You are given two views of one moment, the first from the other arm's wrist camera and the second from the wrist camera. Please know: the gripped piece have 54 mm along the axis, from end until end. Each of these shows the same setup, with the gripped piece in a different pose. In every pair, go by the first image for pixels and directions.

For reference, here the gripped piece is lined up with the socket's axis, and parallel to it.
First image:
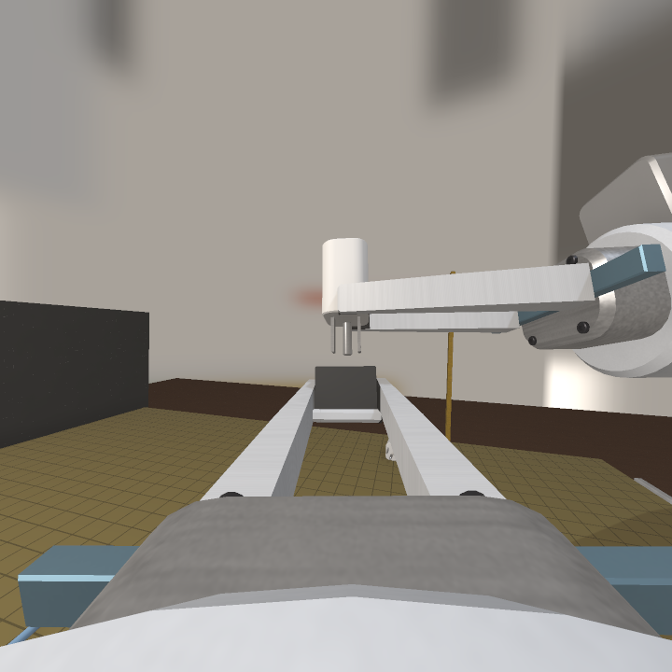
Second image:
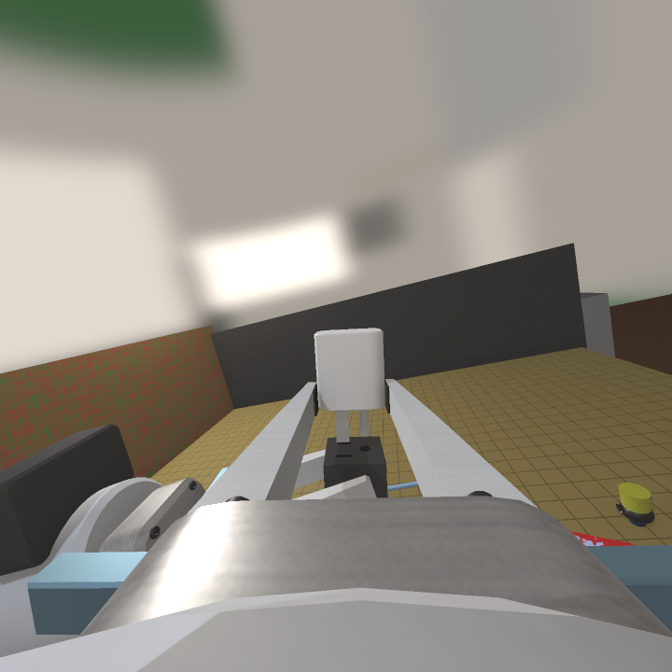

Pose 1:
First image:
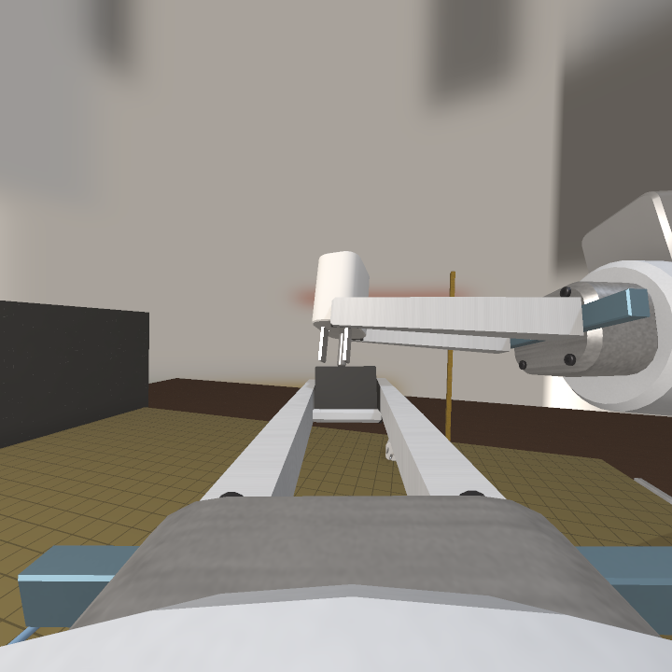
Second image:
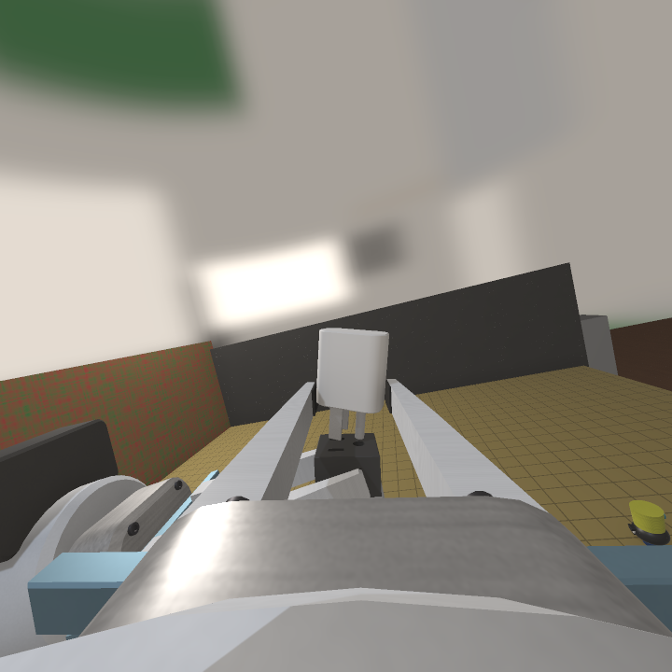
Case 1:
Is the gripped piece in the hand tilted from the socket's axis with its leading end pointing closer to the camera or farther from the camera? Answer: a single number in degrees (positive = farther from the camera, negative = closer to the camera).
-5.5
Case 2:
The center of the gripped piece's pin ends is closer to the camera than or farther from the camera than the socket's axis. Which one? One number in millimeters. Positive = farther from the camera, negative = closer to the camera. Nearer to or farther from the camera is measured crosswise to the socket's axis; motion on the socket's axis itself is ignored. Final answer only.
1.1
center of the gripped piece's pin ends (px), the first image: x=337, y=364
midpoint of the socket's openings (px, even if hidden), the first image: x=347, y=368
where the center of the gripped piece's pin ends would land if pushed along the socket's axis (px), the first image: x=337, y=368
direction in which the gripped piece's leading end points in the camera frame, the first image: [-0.08, 0.96, -0.27]

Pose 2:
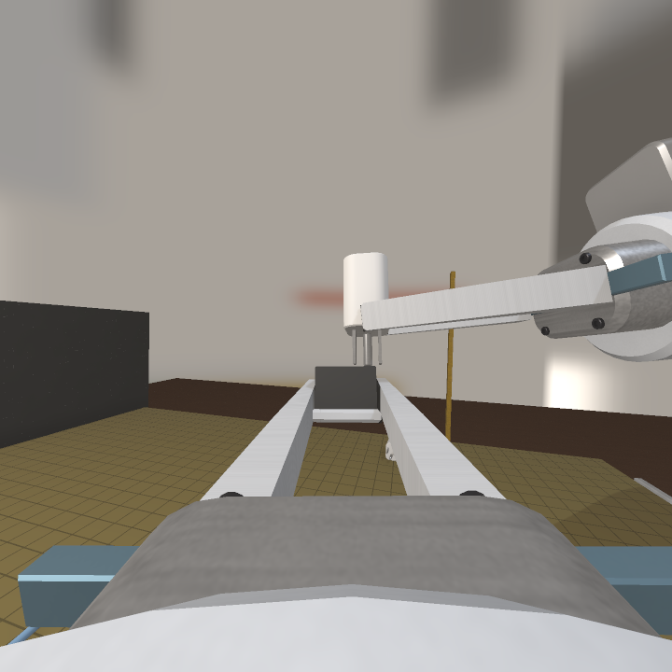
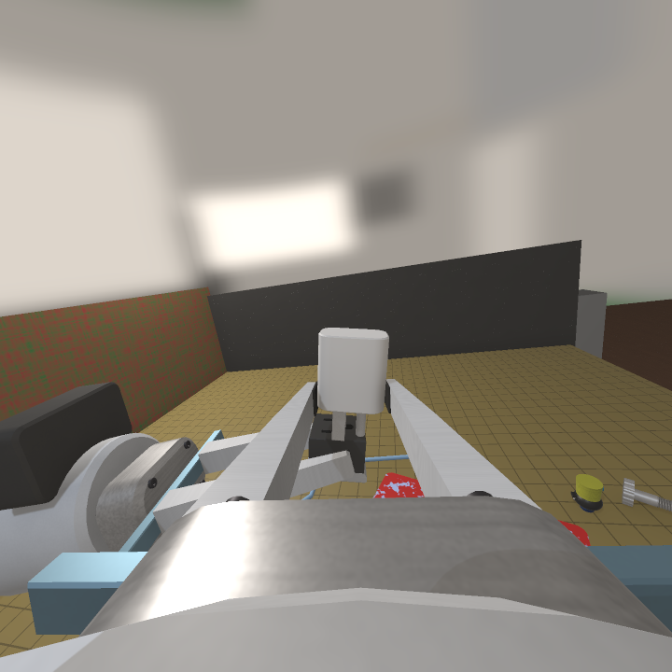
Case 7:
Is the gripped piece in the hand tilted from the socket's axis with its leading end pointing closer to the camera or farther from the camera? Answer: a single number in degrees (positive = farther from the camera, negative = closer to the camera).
0.5
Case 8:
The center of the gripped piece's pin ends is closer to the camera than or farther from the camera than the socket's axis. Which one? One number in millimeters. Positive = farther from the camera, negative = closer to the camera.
5.6
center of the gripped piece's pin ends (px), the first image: x=367, y=365
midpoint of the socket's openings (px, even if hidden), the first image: x=347, y=368
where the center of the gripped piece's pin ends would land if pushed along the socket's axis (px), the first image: x=367, y=368
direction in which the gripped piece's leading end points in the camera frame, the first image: [0.00, 0.99, -0.17]

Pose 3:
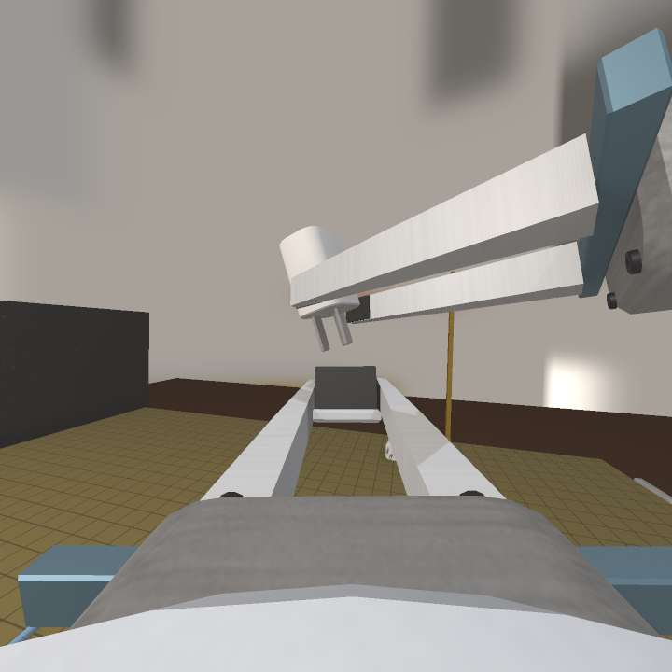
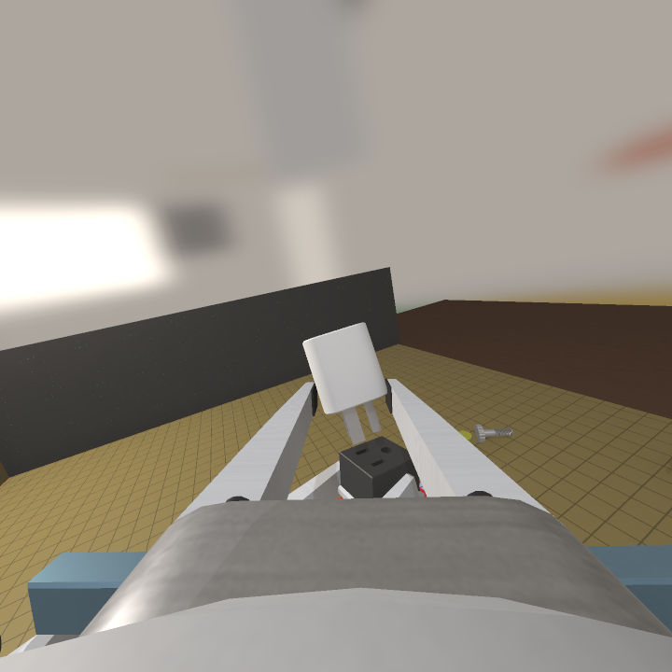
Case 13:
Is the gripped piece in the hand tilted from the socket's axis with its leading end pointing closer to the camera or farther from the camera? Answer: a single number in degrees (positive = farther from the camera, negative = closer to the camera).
7.3
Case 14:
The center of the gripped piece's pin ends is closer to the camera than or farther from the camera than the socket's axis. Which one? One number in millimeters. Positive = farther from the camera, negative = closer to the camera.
-4.9
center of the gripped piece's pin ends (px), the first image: x=342, y=346
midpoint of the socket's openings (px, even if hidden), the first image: x=347, y=368
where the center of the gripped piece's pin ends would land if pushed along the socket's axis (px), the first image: x=342, y=367
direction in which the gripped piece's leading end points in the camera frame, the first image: [0.28, 0.96, -0.06]

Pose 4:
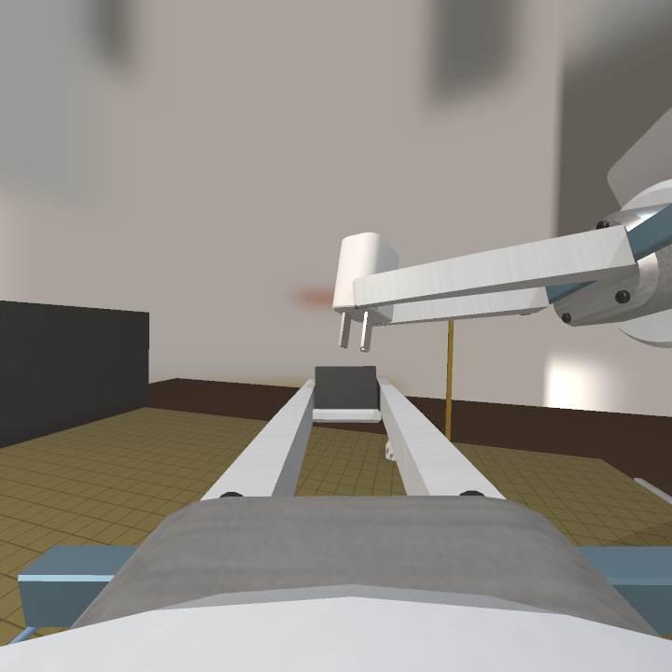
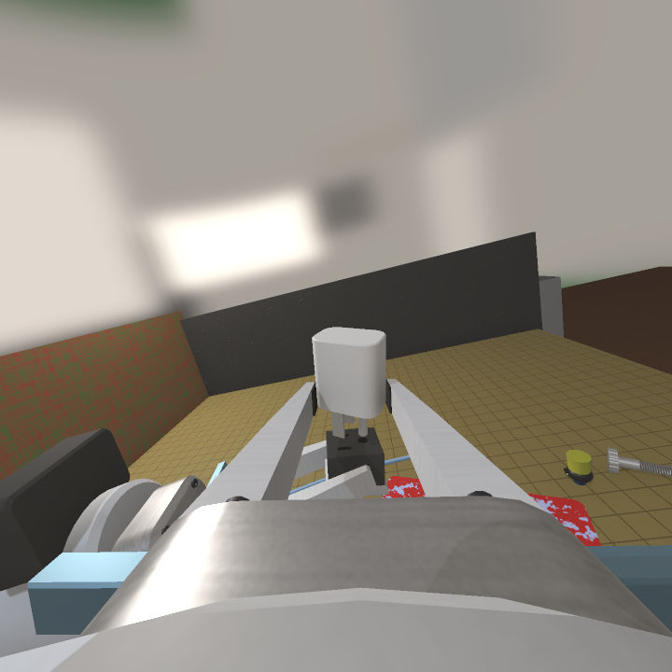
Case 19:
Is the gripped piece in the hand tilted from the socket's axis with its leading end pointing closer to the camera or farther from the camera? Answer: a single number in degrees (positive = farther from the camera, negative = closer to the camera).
0.8
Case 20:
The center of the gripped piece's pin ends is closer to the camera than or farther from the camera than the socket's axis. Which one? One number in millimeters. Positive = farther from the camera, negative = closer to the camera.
-0.5
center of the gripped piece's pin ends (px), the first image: x=358, y=349
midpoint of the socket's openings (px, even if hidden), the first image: x=347, y=368
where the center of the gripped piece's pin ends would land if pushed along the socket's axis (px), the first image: x=359, y=368
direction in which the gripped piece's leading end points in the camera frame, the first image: [-0.14, 0.98, -0.15]
